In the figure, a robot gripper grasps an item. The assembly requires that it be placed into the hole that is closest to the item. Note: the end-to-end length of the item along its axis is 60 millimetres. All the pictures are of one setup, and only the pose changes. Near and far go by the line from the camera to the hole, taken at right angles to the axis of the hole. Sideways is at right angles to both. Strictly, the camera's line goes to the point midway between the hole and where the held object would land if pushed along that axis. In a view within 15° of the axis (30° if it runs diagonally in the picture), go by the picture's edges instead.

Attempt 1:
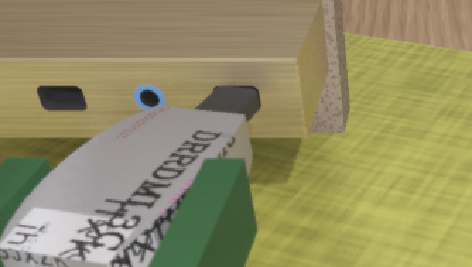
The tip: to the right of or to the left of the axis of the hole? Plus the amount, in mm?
right, 0.3 mm
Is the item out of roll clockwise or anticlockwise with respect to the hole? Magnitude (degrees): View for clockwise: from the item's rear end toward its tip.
0°

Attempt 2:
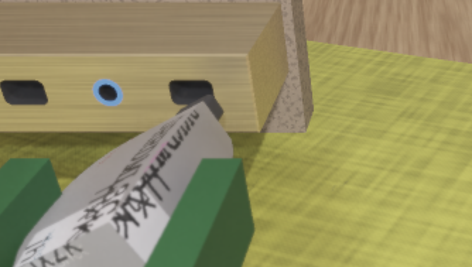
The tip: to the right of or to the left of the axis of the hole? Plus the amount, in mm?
right, 5.3 mm
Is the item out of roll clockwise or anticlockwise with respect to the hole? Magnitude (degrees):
anticlockwise, 27°

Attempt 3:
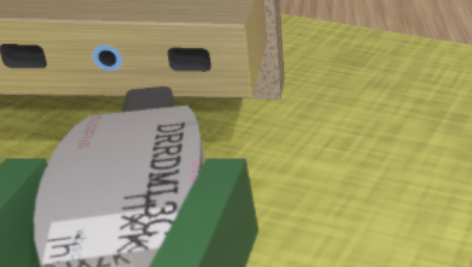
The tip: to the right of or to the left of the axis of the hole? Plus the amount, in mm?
left, 3.6 mm
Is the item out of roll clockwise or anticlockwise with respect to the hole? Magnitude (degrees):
anticlockwise, 4°

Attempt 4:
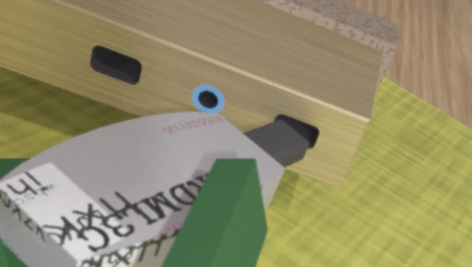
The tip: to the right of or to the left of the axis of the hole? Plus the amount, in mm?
left, 0.2 mm
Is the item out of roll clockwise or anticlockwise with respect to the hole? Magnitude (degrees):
clockwise, 3°
